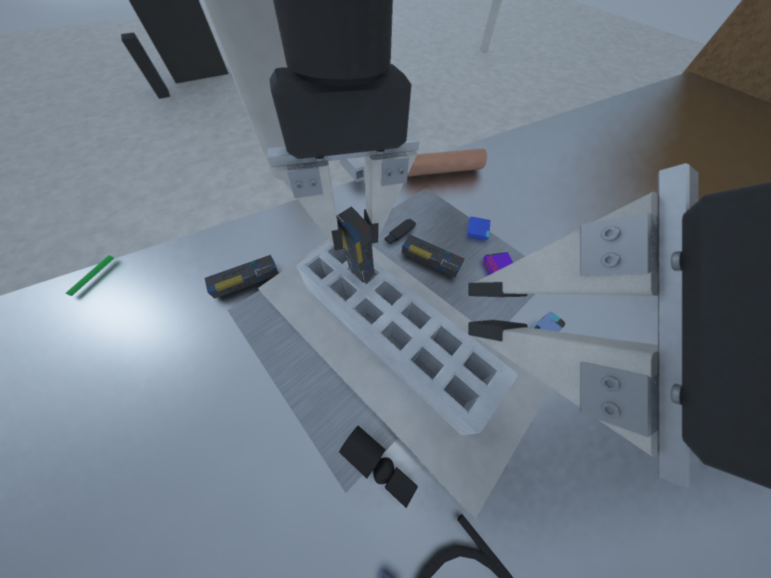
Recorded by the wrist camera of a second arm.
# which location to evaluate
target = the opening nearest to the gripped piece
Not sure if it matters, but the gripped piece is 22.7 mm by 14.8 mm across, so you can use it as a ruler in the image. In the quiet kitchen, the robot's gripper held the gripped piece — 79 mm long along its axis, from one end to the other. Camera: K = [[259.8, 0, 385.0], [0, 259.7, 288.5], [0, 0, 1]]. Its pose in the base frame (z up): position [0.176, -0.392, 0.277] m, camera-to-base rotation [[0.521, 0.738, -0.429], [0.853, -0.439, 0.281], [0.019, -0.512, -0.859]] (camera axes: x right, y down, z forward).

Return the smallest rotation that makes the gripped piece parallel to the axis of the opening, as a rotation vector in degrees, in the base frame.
[-5, -7, 0]

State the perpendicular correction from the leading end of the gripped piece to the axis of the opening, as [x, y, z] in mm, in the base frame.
[-0.7, 2.2, 0.0]

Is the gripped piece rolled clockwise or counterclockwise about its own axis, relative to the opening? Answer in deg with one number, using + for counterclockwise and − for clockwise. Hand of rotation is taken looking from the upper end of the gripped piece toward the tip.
-7

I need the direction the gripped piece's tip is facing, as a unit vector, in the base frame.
[-0.12, 0.09, -0.99]

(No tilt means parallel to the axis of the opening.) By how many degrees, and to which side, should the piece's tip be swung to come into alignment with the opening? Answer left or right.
2 degrees, left

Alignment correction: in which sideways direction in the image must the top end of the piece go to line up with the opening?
Right

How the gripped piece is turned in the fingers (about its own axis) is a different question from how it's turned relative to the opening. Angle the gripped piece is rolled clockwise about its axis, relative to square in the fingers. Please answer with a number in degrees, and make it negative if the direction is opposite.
-23

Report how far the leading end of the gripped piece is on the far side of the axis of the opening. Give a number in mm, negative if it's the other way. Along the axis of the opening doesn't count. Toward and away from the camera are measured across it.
-1.6

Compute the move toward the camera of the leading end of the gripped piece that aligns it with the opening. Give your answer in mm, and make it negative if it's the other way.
-1.6

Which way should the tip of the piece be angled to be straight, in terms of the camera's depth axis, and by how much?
Toward the camera, 8°

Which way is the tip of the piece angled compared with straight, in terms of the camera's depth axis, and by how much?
Away from the camera, 8°

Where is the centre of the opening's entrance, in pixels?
[363, 271]

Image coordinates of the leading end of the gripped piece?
[361, 270]

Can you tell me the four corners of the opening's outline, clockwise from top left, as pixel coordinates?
[349, 268], [360, 259], [377, 273], [365, 282]

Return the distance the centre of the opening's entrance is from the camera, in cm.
26.4 cm

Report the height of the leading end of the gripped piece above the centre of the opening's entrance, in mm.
3.4

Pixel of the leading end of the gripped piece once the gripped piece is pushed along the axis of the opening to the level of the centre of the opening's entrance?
[361, 272]

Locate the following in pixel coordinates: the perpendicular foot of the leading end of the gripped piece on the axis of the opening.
[363, 269]
